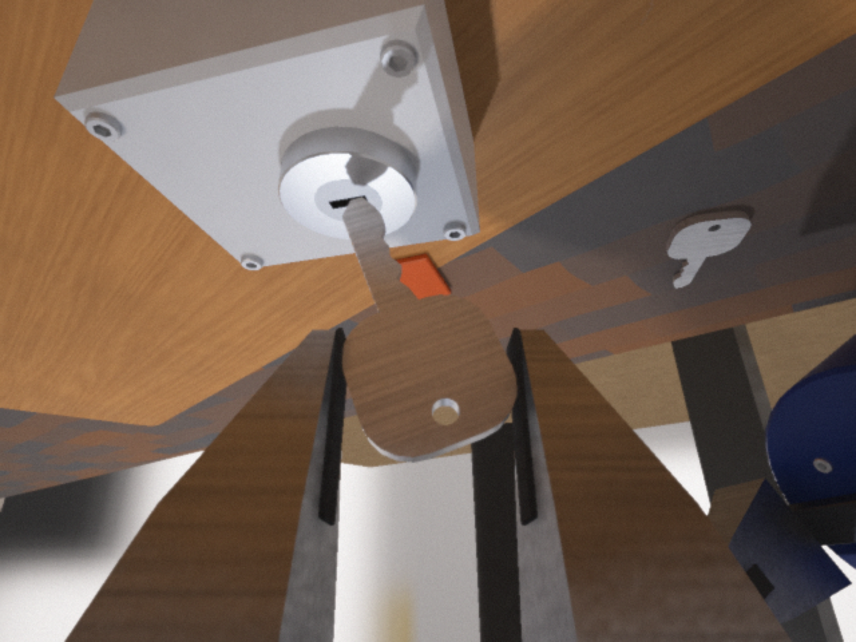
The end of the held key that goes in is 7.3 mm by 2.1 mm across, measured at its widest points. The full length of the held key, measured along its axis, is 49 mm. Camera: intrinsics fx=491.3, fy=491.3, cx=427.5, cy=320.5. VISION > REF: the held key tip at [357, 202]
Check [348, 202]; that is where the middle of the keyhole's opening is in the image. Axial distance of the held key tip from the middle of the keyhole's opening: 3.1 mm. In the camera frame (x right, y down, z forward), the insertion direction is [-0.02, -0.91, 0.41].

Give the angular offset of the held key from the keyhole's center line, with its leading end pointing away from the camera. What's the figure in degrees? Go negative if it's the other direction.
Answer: 9

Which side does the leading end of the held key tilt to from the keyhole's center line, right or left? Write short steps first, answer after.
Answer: Leading end at [357, 202]
30 mm back along its center line: [411, 333]
If it were straight, that would be at [349, 351]
The difference has a component of 59.7 px right
At about 6.2 px/mm, that's 59.7 / 6.2 = 9.6 mm
Its rear end leans asin(9.6 / 30) = 19° that way, so its leading end points left
Final answer: Left

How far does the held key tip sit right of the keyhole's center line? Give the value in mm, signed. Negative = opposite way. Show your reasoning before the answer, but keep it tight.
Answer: Leading end at [357, 202], keyhole at [348, 202]
Gap along the axis ≈ 3.1 mm
Pushed straight in, it lands at [357, 189]
Its miss has a component of 8.5 px right
Scale that way ≈ 5.22 px/mm
Offset = 8.5 / 5.22 = 1.6 mm
Final answer: 1.6

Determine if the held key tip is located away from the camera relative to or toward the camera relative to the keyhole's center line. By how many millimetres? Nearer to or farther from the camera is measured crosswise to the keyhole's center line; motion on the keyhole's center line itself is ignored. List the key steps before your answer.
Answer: Leading end at [357, 202], keyhole at [348, 202]
Gap along the axis ≈ 3.1 mm
Pushed straight in, it lands at [357, 189]
Its miss has a component of 13.4 px toward the camera
Scale that way ≈ 3.29 px/mm
Offset = 13.4 / 3.29 = 4.1 mm
Final answer: 4.1 mm toward

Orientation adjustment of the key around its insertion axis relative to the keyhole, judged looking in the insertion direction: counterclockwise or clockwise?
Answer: counterclockwise

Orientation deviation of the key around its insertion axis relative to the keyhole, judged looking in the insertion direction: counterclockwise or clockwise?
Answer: clockwise
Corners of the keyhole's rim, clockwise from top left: [327, 201], [364, 195], [369, 202], [332, 208]
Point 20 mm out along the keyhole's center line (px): [343, 291]
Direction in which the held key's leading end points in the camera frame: [-0.36, -0.81, 0.46]
